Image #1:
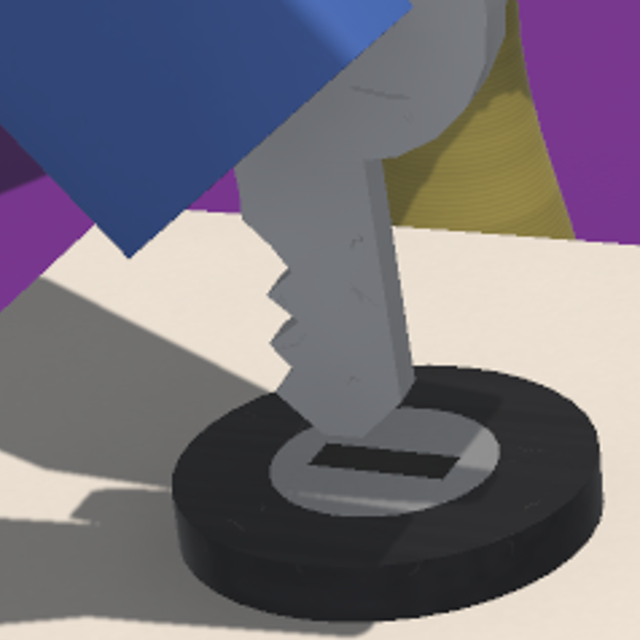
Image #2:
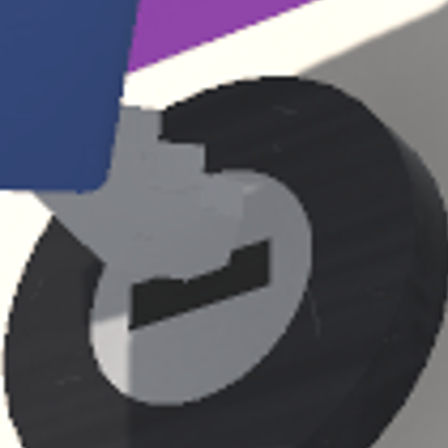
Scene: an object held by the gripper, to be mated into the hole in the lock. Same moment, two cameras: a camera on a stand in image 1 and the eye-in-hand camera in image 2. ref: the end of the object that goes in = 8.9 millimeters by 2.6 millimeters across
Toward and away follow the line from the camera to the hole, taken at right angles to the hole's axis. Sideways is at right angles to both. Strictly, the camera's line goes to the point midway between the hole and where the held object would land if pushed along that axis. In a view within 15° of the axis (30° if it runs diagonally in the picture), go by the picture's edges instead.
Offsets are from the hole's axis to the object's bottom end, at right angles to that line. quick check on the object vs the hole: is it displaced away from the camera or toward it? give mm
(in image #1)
away from the camera, 0.9 mm

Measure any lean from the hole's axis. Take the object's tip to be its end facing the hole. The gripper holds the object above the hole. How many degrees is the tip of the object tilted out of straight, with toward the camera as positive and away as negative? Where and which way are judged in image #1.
-5°

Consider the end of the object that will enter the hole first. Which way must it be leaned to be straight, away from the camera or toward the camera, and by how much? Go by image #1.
Toward the camera, 5°

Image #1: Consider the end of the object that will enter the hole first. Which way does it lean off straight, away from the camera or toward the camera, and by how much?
Away from the camera, 5°

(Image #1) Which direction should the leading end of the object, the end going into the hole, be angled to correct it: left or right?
left

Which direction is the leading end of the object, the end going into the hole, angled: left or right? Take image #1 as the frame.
right

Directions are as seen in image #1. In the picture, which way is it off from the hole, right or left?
left

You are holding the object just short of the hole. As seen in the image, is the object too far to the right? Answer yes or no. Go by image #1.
No

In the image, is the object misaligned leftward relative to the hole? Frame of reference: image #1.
Yes
